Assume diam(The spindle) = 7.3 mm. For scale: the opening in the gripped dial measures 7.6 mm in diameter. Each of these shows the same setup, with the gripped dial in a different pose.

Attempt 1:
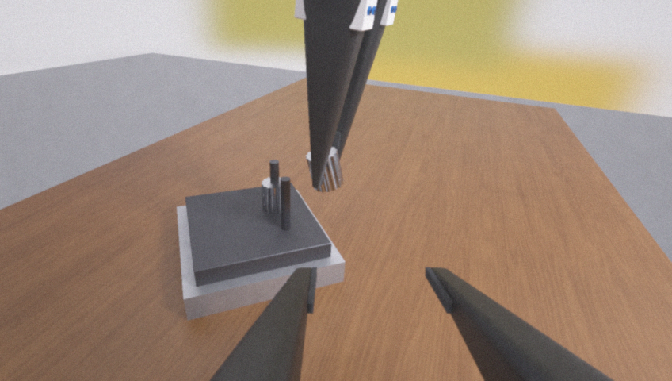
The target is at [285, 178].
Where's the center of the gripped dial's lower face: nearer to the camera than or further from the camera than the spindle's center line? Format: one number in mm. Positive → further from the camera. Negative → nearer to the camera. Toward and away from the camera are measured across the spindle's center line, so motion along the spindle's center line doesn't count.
-12.1
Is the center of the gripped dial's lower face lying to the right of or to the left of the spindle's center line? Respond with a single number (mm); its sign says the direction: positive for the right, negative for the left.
30.0
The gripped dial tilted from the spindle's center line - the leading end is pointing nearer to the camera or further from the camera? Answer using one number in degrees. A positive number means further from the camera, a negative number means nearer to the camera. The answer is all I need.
2
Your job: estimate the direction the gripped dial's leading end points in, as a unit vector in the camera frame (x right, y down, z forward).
[0.20, 0.84, 0.50]

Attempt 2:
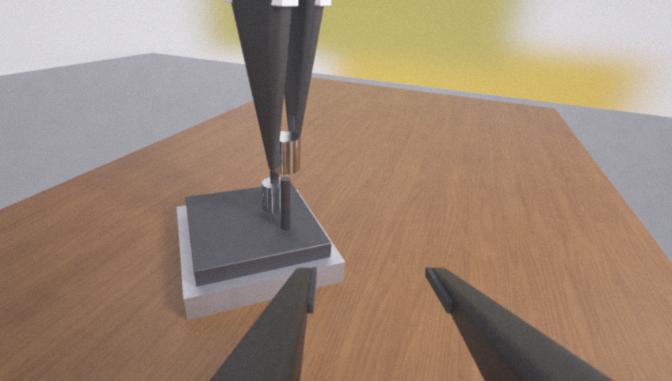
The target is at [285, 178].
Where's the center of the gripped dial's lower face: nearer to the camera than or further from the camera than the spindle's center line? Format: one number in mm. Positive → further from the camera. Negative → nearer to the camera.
0.0
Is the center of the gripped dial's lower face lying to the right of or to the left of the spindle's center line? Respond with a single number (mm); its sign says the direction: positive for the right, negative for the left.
0.0
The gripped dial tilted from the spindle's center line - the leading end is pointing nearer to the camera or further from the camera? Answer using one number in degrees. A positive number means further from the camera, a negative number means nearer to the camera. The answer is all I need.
0
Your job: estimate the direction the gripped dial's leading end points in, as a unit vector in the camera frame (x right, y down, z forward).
[-0.05, 0.88, 0.47]

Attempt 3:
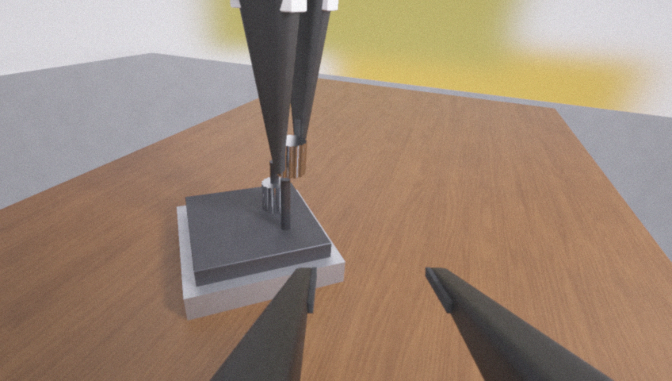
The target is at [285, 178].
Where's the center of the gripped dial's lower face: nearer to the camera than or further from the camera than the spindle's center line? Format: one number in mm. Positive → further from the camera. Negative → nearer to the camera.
-1.3
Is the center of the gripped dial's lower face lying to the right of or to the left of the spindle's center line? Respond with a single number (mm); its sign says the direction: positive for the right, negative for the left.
3.6
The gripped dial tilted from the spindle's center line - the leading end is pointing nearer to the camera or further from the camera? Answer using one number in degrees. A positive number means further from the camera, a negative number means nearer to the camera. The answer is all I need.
1
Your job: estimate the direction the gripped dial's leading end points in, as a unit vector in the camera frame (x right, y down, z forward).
[-0.08, 0.87, 0.48]

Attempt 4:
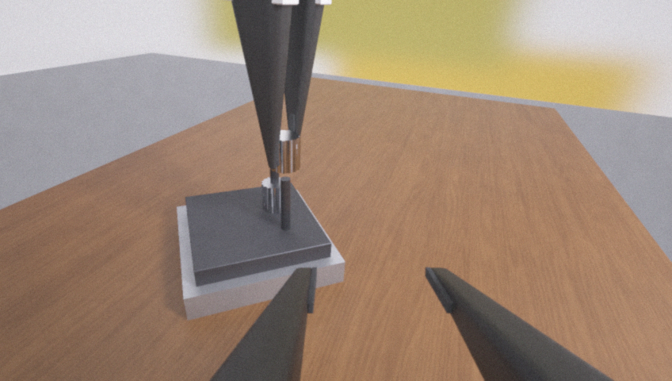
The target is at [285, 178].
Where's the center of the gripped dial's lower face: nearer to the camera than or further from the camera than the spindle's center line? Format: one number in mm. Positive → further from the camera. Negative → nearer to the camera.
0.0
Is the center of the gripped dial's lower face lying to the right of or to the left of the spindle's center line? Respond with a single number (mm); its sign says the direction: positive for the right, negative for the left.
0.0
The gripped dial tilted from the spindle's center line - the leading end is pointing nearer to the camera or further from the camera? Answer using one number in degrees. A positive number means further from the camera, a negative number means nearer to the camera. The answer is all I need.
0
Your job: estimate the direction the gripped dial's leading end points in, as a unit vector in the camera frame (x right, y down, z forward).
[-0.05, 0.88, 0.47]

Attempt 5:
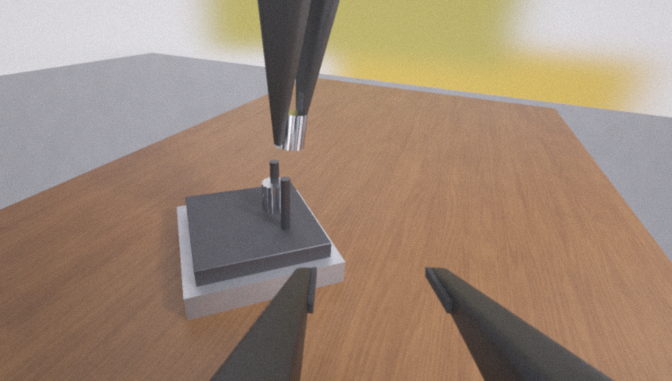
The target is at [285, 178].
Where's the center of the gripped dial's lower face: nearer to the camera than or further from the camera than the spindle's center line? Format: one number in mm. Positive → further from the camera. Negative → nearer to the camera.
5.5
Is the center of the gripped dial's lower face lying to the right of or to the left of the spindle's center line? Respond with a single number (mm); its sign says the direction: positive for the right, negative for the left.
2.6
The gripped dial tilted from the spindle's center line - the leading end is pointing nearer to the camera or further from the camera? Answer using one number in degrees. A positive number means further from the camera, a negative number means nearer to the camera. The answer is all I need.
-5
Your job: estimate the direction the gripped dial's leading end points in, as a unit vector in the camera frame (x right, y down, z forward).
[-0.14, 0.92, 0.38]

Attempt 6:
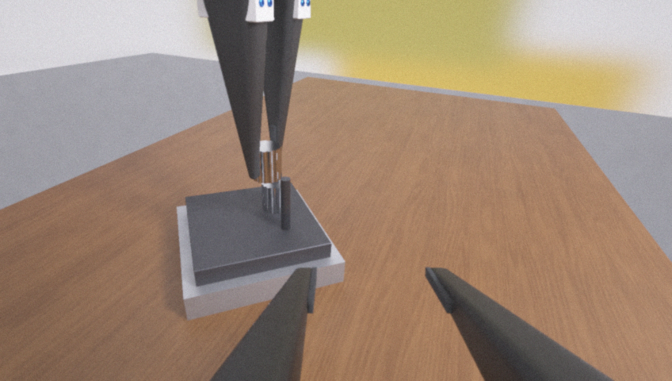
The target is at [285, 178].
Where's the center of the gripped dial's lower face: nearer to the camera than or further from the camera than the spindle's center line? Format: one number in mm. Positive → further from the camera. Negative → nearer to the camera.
2.2
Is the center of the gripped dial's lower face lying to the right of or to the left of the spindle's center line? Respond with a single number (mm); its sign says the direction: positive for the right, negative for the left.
-12.7
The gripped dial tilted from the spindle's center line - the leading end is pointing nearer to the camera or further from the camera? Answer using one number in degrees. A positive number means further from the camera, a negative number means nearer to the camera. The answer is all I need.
0
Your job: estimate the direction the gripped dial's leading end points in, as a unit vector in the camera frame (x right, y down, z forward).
[-0.05, 0.88, 0.47]

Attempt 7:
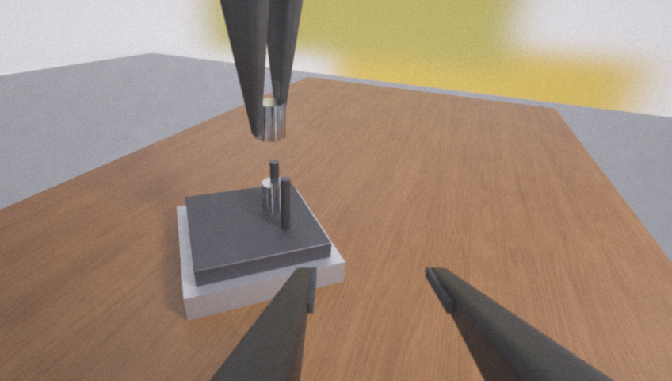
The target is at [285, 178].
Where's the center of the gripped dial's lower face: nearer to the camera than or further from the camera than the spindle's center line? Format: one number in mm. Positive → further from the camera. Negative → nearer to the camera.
3.8
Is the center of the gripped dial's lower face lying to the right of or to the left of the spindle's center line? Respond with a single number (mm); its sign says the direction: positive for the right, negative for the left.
-9.7
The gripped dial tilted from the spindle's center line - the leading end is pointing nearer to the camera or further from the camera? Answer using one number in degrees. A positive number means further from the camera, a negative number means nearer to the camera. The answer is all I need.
0
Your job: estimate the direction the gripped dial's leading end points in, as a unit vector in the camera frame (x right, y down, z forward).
[-0.05, 0.88, 0.47]

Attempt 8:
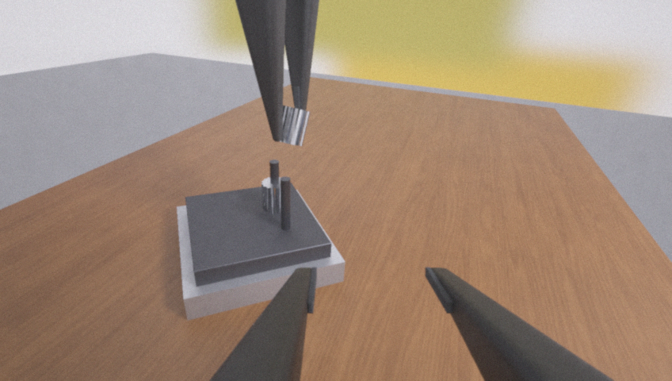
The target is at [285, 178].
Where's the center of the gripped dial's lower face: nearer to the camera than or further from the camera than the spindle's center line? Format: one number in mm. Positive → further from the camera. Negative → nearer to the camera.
4.3
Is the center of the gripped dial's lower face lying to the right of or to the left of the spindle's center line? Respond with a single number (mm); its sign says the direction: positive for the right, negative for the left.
1.8
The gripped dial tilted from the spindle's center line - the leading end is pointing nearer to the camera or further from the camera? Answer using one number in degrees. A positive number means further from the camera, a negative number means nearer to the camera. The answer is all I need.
-16
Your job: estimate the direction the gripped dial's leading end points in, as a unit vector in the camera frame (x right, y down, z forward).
[-0.24, 0.95, 0.18]
